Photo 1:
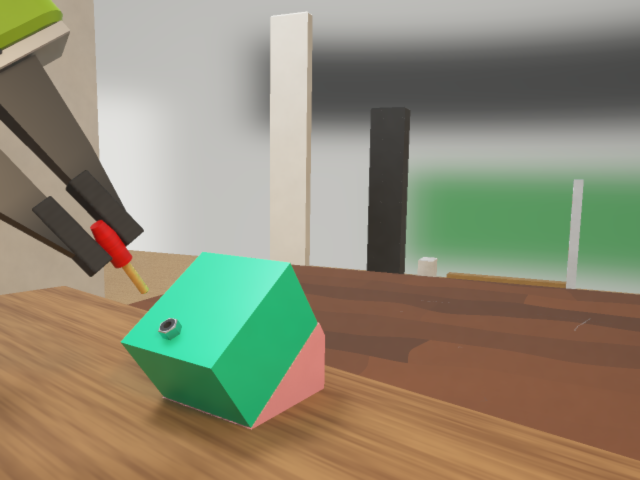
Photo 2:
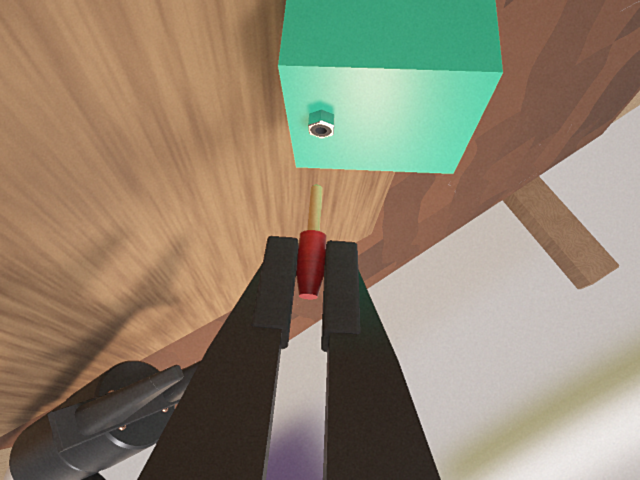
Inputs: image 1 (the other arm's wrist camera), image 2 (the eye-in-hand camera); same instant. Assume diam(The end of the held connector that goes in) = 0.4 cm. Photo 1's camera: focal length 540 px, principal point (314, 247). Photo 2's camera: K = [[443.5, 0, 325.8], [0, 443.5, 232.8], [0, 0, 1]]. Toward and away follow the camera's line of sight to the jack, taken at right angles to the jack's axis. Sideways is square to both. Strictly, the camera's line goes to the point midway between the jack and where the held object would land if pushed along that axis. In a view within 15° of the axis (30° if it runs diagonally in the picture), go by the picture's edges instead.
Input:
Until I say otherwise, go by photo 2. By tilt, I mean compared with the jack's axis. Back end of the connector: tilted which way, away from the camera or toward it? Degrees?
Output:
Toward the camera, 3°
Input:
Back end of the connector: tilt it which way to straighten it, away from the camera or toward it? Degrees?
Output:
Away from the camera, 3°
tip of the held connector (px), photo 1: (145, 291)
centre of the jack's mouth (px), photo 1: (167, 324)
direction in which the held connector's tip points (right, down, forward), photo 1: [0.35, 0.76, 0.54]
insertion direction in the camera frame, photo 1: [0.31, 0.76, 0.57]
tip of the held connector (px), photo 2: (316, 186)
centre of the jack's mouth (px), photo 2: (321, 130)
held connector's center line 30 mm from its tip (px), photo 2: (310, 271)
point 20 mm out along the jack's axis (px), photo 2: (317, 180)
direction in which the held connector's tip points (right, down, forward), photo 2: [0.06, -0.91, 0.41]
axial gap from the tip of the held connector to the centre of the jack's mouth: 21.8 mm
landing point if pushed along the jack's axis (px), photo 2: (321, 131)
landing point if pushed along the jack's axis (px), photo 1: (168, 325)
